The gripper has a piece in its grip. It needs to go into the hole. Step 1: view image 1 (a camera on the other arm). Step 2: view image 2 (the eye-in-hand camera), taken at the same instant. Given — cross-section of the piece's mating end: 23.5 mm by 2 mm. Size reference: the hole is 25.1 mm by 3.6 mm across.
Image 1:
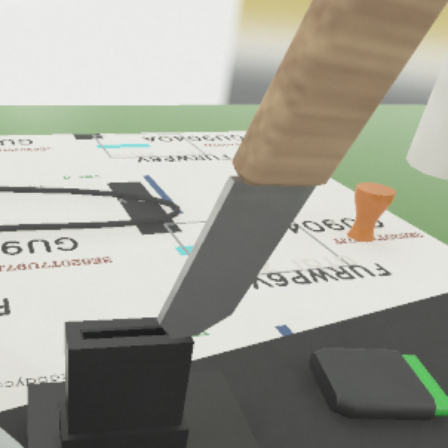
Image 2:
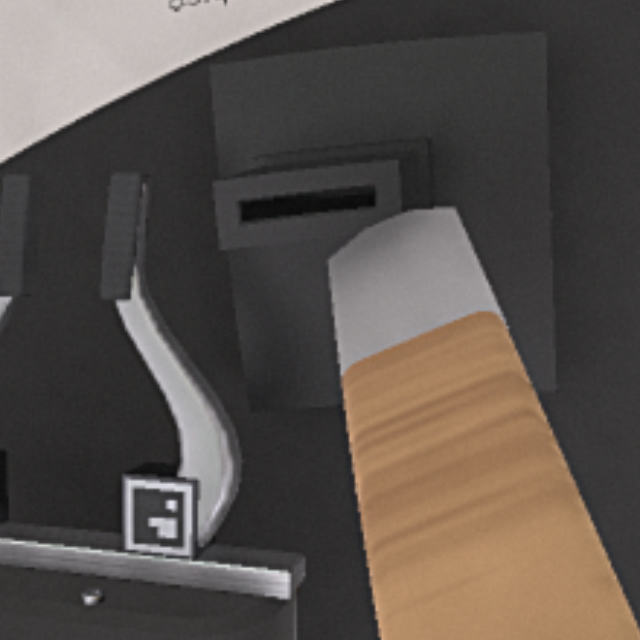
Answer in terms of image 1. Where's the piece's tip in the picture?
[184, 335]
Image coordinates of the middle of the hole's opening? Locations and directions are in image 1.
[128, 331]
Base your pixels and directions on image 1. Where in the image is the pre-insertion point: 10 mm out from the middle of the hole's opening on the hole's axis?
[130, 301]
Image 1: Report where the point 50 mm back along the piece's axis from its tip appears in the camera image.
[272, 184]
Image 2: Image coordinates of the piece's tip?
[388, 221]
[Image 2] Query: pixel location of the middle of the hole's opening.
[306, 204]
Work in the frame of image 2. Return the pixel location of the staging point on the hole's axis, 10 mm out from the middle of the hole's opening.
[294, 211]
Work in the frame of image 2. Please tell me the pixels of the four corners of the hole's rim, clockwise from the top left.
[239, 203], [374, 187], [375, 207], [241, 222]
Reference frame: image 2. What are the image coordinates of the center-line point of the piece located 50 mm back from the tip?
[423, 351]
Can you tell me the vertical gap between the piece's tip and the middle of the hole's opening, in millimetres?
1.0 mm
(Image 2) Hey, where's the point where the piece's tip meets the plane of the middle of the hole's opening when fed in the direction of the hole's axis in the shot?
[389, 221]
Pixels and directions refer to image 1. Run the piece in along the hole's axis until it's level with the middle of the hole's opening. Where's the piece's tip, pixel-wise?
[184, 338]
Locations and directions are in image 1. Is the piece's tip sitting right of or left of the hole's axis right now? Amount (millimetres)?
Right, 15.5 mm
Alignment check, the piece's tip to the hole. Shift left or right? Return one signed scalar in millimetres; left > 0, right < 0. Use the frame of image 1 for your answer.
15.5
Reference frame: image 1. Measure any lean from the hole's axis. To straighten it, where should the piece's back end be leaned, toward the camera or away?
It should be leaned away from the camera.
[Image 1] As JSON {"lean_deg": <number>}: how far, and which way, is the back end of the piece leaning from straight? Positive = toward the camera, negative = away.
{"lean_deg": 11.1}
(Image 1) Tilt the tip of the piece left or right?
Right
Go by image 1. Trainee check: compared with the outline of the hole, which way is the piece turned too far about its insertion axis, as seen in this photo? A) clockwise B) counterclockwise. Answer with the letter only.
B
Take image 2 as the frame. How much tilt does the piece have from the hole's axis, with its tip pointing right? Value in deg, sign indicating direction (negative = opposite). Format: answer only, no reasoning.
-11.8
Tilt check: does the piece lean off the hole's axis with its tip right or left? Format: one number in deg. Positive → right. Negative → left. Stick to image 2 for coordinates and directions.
-11.8
